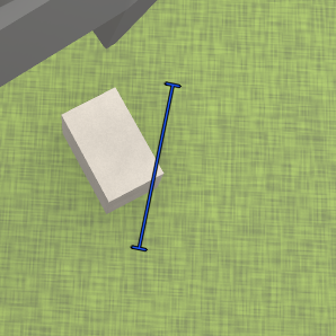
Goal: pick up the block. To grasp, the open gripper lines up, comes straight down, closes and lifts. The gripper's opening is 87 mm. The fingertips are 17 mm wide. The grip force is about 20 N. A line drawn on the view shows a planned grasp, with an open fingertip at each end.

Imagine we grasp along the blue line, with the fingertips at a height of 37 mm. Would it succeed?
No.
